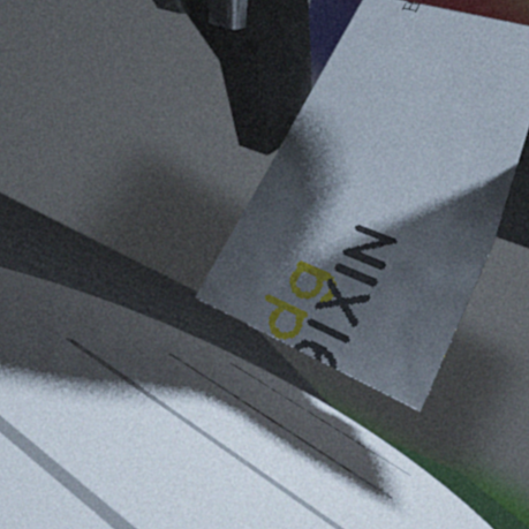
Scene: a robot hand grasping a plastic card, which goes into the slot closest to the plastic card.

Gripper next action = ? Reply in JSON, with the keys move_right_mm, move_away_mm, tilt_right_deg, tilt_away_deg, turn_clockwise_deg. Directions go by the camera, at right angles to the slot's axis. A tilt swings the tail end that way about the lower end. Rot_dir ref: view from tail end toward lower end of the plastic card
{"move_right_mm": 2.0, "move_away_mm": 0.7, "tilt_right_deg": 3, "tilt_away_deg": -1, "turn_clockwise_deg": -1}

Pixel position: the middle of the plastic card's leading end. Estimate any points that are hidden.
(298, 349)

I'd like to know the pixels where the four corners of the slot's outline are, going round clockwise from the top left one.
(169, 354), (174, 355), (389, 495), (388, 497)

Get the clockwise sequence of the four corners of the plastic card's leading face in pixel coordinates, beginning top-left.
(199, 300), (202, 301), (413, 408), (413, 408)

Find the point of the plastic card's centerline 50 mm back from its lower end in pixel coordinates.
(403, 141)

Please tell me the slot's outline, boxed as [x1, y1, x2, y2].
[169, 354, 389, 497]

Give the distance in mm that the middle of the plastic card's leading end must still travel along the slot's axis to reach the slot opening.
14 mm

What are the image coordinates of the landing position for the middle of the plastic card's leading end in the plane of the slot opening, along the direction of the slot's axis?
(261, 415)
